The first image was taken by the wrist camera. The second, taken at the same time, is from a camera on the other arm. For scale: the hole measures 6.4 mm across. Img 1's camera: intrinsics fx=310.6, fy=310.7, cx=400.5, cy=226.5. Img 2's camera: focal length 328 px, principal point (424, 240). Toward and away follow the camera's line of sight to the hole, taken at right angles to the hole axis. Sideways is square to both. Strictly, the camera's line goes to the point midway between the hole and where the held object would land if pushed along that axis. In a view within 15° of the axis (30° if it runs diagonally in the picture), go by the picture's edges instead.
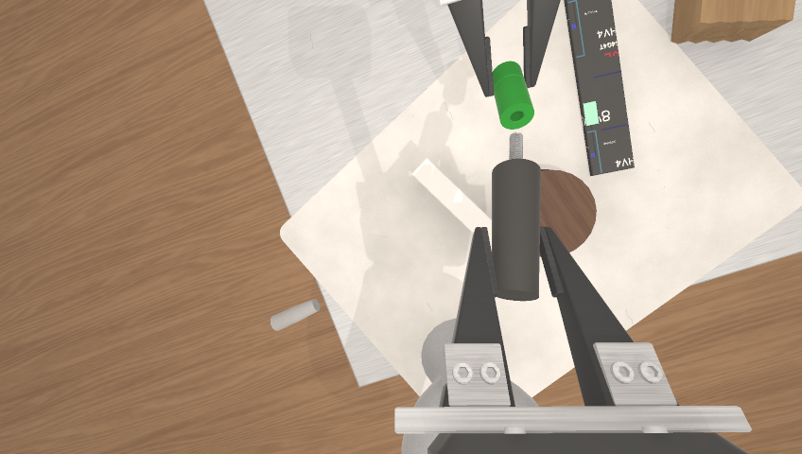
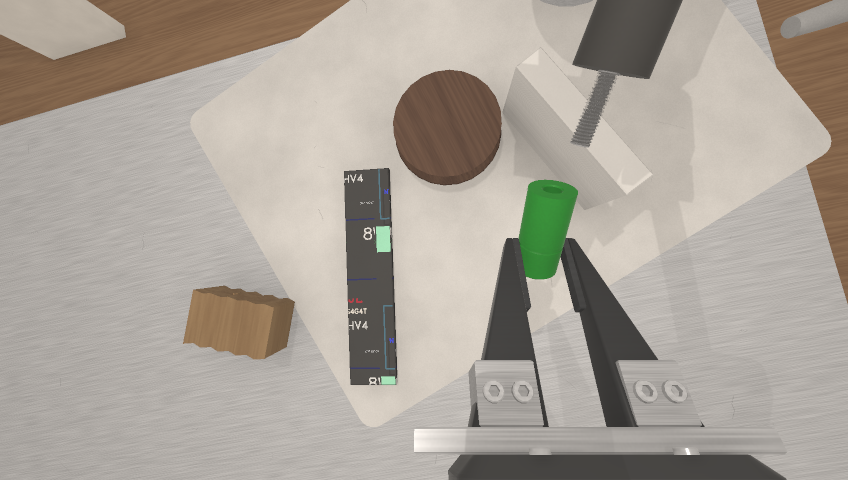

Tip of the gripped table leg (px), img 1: (516, 136)
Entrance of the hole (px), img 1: (517, 116)
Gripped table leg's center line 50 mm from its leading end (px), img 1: (515, 234)
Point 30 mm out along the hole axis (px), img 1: (529, 163)
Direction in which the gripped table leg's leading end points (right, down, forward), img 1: [0.15, -0.90, 0.40]
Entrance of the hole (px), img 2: (552, 188)
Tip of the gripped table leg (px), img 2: (579, 144)
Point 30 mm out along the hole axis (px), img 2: (574, 94)
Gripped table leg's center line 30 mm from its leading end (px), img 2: (626, 30)
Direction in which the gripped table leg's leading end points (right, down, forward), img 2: [-0.18, 0.86, 0.48]
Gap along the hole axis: 16.2 mm
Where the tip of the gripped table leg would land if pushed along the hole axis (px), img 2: (566, 193)
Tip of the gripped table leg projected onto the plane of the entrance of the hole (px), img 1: (509, 112)
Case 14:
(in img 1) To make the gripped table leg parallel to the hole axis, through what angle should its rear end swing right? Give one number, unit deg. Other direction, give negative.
+11
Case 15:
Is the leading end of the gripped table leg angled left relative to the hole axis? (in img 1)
No
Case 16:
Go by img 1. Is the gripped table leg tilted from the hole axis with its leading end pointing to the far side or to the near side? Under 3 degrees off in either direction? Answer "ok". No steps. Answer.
ok
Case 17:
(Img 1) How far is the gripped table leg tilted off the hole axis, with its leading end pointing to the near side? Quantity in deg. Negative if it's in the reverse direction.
+1
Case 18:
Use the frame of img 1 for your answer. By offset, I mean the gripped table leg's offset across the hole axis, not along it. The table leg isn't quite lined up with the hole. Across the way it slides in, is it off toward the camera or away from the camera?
toward
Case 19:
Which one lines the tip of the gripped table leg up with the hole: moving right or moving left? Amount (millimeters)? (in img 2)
Left, 4.7 mm
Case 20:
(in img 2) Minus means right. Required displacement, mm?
4.7 mm
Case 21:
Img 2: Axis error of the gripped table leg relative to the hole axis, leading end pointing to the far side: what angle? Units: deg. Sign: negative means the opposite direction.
-7
